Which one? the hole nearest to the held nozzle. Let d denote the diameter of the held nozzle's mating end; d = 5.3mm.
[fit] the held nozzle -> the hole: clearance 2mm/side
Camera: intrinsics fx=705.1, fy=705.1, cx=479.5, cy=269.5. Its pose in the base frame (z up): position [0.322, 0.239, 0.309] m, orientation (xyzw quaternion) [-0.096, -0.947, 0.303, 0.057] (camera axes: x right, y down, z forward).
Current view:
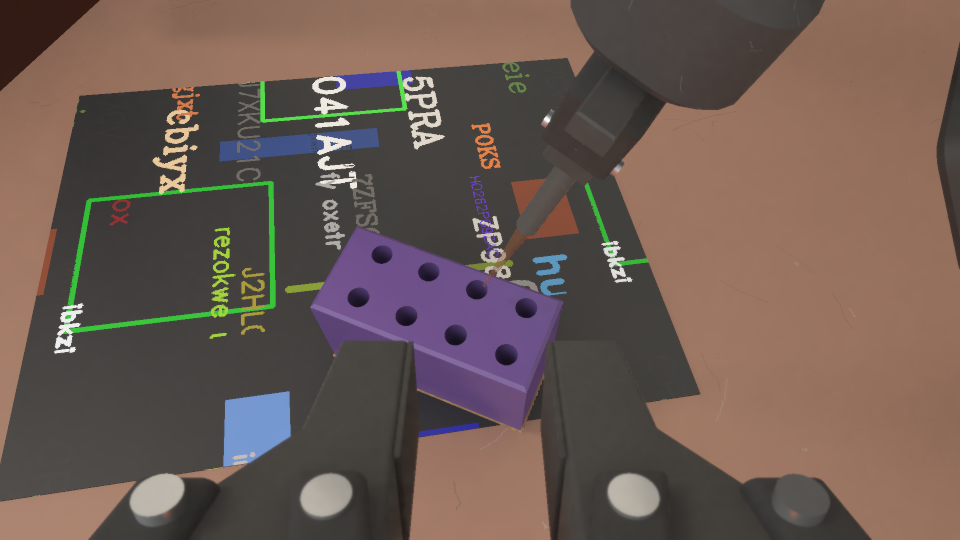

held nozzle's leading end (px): [483, 286]
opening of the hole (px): [476, 289]
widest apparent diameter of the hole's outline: 22 px
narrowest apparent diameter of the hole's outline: 19 px
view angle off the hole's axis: 26.3°
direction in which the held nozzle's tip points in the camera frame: [-0.30, 0.45, 0.84]
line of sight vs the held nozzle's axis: 31.8°
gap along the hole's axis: 10.8 mm
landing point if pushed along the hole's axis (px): [483, 297]
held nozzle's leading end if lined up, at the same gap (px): [476, 278]

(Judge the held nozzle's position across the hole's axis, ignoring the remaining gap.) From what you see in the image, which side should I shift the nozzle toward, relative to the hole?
The left

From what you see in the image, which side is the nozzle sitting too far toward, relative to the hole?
The right

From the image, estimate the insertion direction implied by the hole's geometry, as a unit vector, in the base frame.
[-0.09, -0.12, -0.99]

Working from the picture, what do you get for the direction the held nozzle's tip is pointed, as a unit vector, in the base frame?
[0.22, -0.18, -0.96]

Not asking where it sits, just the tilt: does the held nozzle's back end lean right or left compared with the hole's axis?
right

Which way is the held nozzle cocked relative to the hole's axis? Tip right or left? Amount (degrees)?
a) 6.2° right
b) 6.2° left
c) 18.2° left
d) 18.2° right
c

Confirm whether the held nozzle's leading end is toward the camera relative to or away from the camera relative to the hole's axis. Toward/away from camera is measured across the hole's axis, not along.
toward
